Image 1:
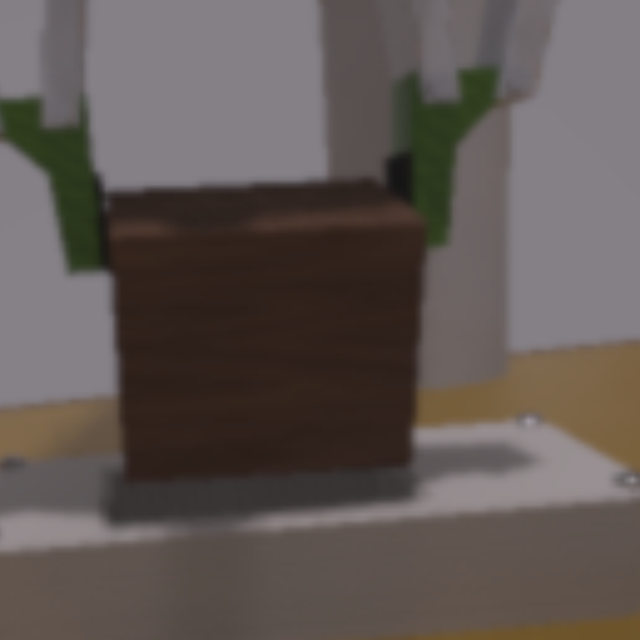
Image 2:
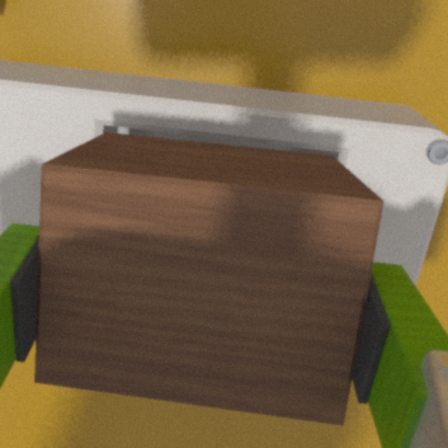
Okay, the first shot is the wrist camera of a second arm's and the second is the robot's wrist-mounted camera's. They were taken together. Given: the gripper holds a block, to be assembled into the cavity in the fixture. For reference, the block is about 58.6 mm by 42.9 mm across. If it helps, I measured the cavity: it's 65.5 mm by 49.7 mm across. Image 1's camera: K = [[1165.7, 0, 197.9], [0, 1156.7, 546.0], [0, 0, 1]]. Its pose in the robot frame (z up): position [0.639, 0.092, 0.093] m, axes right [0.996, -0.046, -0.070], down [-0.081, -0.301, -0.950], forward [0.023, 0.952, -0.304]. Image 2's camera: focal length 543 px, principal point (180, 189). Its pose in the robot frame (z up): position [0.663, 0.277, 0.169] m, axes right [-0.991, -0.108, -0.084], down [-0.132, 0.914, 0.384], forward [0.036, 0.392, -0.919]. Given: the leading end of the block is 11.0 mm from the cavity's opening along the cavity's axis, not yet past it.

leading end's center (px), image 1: (256, 437)
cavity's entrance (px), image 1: (254, 479)
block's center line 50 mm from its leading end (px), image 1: (254, 205)
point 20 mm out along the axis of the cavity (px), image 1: (249, 392)
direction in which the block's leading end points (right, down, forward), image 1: [0.03, 0.89, 0.46]
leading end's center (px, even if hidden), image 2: (209, 222)
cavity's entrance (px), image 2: (209, 222)
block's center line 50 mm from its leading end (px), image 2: (196, 299)
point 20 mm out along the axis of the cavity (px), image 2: (207, 256)
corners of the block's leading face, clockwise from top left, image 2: (109, 135), (328, 157), (305, 306), (100, 281)
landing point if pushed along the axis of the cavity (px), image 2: (210, 205)
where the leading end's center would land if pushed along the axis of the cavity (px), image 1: (258, 485)
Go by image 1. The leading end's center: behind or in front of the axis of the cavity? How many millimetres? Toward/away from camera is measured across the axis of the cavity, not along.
in front, 5.2 mm
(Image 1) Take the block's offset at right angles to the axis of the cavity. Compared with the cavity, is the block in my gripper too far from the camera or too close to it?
It's too close to the camera.
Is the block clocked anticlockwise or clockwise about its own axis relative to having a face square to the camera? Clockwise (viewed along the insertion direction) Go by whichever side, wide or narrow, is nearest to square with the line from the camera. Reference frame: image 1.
anticlockwise
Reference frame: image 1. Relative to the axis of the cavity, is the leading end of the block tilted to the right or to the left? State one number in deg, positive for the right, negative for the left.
-2.7
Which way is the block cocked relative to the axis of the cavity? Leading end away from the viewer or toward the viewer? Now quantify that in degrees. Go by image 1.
away, 9.8 degrees
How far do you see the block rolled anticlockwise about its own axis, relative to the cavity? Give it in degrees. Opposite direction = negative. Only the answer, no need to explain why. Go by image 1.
1.1
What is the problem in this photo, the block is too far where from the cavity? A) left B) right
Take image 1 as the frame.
B
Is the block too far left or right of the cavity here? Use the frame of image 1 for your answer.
right
